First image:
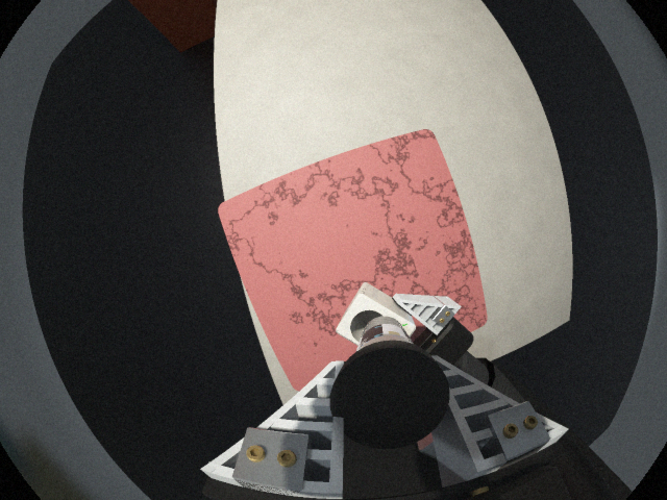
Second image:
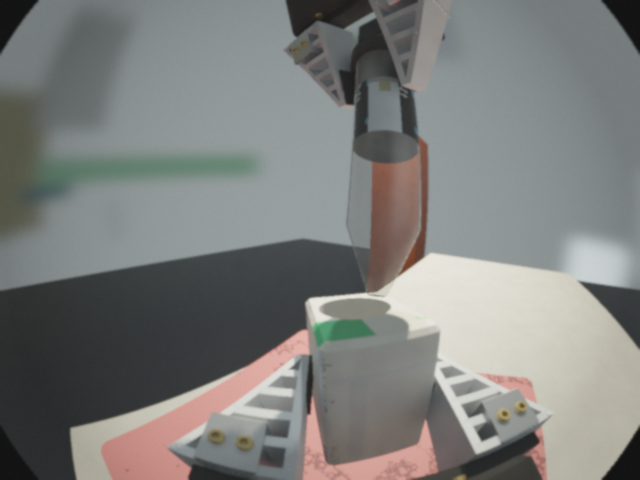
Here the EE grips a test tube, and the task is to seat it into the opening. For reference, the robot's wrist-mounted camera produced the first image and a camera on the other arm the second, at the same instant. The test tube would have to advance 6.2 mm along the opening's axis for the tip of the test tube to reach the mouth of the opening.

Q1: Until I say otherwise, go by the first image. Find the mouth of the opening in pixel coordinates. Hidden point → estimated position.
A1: (369, 328)
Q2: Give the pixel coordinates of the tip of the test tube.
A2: (382, 330)
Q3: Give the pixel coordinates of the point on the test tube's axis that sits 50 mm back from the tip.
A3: (384, 345)
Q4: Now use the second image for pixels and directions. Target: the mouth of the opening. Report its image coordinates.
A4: (354, 306)
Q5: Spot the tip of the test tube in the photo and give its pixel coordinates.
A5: (376, 295)
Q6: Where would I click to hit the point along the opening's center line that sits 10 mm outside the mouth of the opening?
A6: (354, 283)
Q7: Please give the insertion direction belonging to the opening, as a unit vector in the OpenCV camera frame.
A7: [0.05, 1.00, 0.00]
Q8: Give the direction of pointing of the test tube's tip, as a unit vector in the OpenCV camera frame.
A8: [-0.11, 0.99, -0.10]
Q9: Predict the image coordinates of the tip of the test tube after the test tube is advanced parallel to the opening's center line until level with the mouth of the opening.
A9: (376, 311)
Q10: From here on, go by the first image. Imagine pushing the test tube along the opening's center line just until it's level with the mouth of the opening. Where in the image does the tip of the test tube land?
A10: (382, 327)
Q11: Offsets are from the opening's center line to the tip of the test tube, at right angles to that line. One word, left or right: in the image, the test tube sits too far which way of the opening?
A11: right
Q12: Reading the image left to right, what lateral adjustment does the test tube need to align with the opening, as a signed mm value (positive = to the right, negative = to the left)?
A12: -11.0 mm
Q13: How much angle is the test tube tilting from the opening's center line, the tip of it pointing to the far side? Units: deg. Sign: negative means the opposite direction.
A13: +11
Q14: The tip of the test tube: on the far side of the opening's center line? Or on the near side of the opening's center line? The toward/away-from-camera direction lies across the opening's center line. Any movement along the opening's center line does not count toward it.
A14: near side
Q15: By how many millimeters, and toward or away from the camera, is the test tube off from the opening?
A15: 1.0 mm toward the camera.
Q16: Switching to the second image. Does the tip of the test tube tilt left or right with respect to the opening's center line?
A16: left
